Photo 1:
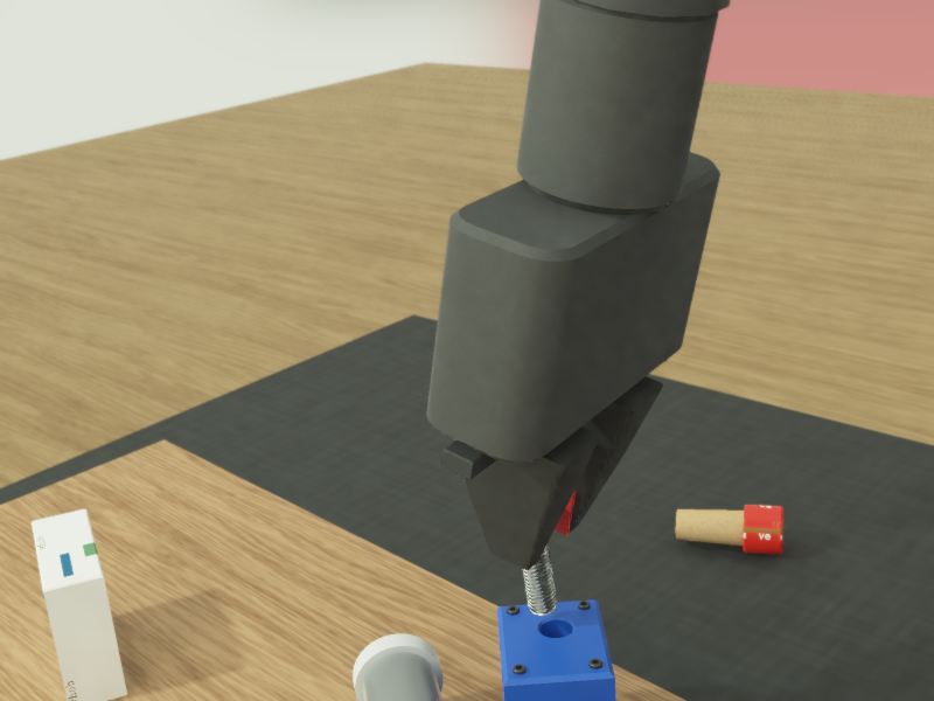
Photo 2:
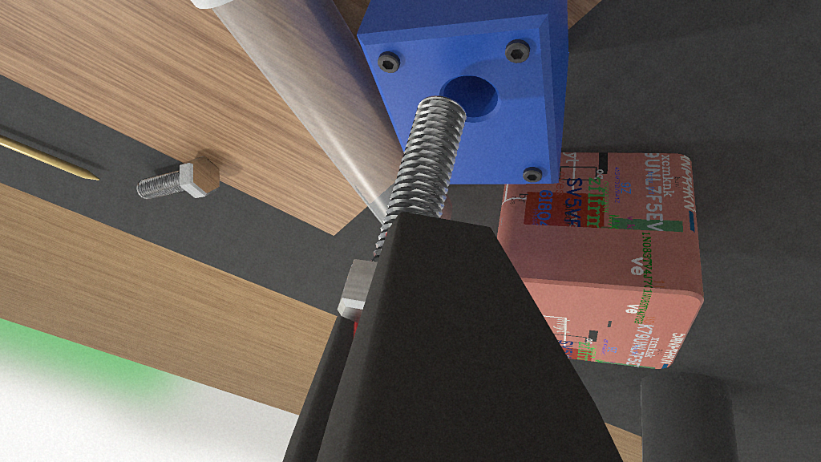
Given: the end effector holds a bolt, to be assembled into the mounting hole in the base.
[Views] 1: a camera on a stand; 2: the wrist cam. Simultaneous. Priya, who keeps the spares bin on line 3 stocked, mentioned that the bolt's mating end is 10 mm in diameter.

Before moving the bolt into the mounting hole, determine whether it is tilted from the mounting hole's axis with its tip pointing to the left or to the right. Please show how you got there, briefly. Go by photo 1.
Tip at [543, 606]
10 mm back along its center line: [539, 584]
If it were straight, that would be at [541, 581]
The difference has a component of 2.2 px to the left
At about 2.95 px/mm, that's 2.2 / 2.95 = 0.7 mm
Its rear end leans asin(0.7 / 10) = 4° that way, so its tip points to the right
So: Right
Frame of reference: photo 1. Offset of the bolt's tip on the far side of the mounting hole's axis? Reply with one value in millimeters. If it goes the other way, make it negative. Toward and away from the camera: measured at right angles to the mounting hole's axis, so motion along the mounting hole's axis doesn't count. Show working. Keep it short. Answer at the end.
Photo 1: tip at [543, 606], mounting hole at [556, 627]
Photo 2: tip at [442, 110], mounting hole at [469, 99]
Let g be the gap along the axis, d the offset away from photo 1's camera, and s the offset to the right in photo 1
s ≈ -4.1 mm
In photo 1 it looks 7.0 mm out along the axis: 0.83 g + 0.56 d = 7.0
In photo 2 it looks 3.0 mm out along the axis: 0.69 g - 0.7 d - 0.2 s = 3.0
Solving: g = 6.3 mm, d = 3.1 mm
So: 3.1
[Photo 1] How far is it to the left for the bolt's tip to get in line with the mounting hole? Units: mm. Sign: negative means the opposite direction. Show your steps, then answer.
Tip at [543, 606], mounting hole at [556, 627]
Gap along the axis ≈ 6.4 mm
Pushed straight in, it lands at [544, 622]
Its miss has a component of 11.9 px to the left
Scale that way ≈ 2.92 px/mm
Offset = 11.9 / 2.92 = 4.1 mm
So: -4.1
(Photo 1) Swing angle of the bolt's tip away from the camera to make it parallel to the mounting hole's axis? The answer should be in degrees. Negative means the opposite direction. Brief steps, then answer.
Tip at [543, 606]
10 mm back along its center line: [539, 584]
If it were straight, that would be at [541, 581]
The difference has a component of 2.2 px nearer to the camera
At about 1.59 px/mm, that's 2.2 / 1.59 = 1.4 mm
Its rear end leans asin(1.4 / 10) = 8° that way, so its tip points further from the camera
So: -8
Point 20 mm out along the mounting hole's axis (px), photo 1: [553, 576]
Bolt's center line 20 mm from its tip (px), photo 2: [417, 199]
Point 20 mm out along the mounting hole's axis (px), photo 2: [453, 175]
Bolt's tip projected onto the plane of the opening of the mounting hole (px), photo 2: [448, 88]
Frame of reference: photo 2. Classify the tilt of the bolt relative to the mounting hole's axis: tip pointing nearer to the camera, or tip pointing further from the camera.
Nearer
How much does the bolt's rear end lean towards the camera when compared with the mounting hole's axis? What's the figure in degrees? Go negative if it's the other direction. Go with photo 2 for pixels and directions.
-9
